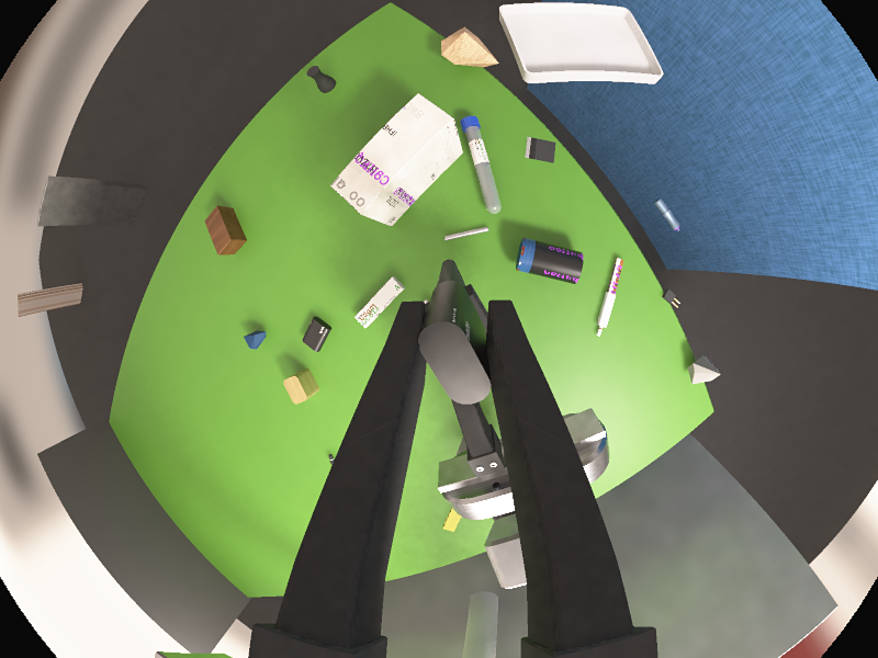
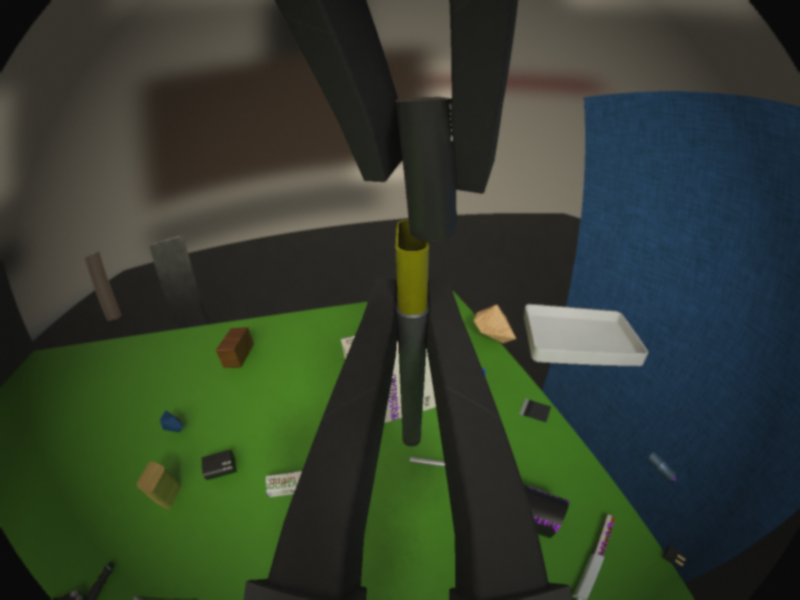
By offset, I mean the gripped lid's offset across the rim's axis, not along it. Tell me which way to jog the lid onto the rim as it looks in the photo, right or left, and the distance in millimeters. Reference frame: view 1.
Left, 3 millimeters

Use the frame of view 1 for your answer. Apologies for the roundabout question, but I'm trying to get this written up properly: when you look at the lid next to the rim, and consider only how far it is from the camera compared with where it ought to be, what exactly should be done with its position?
Move it farther from the camera

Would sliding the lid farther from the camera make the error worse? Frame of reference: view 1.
No

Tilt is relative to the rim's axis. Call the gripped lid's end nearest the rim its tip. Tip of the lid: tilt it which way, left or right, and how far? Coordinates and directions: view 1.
2° to the left

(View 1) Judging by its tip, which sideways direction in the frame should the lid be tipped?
Left

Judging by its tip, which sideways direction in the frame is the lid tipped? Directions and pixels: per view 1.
Right

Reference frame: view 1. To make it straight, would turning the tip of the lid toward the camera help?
No

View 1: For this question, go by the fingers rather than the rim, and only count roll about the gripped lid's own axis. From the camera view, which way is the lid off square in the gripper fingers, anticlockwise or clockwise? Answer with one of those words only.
anticlockwise

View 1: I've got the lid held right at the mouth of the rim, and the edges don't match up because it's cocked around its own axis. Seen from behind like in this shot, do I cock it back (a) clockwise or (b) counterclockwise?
a

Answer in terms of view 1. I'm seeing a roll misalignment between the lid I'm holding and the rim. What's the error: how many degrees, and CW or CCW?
2° CCW

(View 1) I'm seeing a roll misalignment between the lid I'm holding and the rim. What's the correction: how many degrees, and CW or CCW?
2° CW
